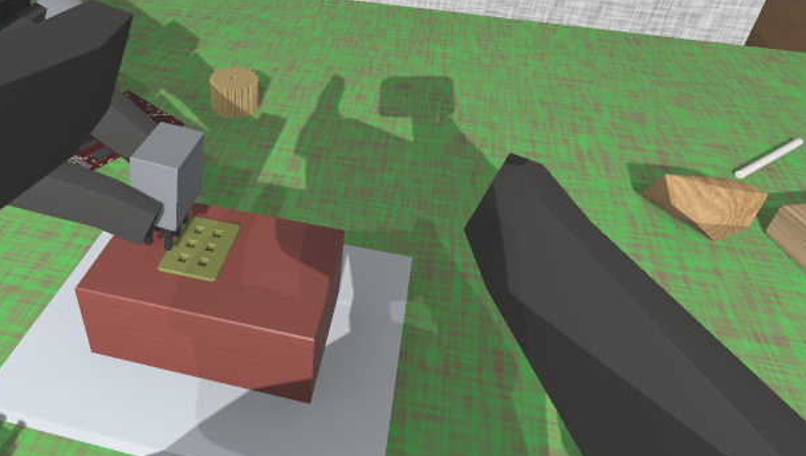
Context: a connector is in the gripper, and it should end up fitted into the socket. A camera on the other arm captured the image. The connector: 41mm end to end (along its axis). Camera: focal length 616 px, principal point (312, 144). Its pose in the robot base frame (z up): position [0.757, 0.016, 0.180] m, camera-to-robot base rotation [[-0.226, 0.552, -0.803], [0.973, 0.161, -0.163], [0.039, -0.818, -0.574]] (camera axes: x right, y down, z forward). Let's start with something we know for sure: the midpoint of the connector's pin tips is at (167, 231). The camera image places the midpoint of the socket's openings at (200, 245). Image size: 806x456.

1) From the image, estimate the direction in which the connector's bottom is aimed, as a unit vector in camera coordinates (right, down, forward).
[-0.14, 0.82, 0.55]
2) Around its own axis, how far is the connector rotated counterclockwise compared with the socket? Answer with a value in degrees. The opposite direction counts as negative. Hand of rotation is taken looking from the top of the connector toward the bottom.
1
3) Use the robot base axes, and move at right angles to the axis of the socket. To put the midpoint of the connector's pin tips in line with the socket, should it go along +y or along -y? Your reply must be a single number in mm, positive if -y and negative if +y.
-13.2
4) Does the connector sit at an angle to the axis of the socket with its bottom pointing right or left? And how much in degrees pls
left, 6°
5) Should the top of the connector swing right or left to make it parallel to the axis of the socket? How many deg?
left, 6°
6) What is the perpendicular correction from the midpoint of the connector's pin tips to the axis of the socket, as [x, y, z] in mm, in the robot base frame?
[-0.6, 13.2, 0.0]
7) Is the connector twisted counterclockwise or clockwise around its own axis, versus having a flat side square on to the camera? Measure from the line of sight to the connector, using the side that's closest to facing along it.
clockwise
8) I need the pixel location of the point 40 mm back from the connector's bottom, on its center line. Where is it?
(168, 147)
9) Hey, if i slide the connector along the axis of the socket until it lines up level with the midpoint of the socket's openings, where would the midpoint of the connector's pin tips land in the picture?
(168, 240)
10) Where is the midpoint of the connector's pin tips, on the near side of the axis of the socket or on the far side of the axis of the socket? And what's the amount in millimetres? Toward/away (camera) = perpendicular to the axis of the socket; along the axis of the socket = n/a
far side, 5.5 mm
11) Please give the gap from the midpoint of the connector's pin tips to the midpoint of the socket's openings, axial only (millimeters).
4.4 mm
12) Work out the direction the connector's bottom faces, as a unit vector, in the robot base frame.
[0.04, -0.10, -0.99]
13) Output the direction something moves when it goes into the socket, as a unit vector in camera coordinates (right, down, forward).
[-0.04, 0.82, 0.57]
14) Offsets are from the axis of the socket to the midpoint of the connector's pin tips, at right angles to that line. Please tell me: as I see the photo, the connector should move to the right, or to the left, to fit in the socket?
To the right
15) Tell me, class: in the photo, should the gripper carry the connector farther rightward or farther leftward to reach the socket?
It should carry it farther rightward.
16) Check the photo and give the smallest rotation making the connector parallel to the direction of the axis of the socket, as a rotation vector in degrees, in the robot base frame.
[6, 2, 0]
